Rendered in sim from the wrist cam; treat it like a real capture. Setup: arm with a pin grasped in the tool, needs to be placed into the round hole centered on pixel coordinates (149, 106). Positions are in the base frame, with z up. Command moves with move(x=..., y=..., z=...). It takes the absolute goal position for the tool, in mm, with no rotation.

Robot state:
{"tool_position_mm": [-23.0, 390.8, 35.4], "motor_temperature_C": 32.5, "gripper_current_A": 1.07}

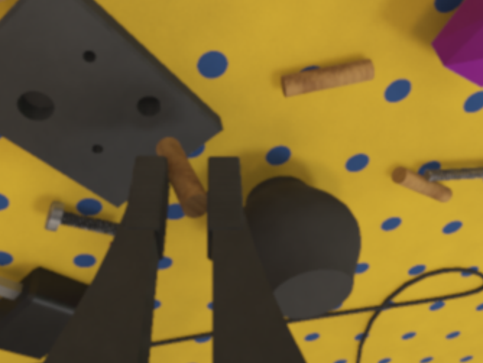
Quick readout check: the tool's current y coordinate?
390.8 mm

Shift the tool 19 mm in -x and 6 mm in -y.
move(x=-42.0, y=384.8, z=35.4)
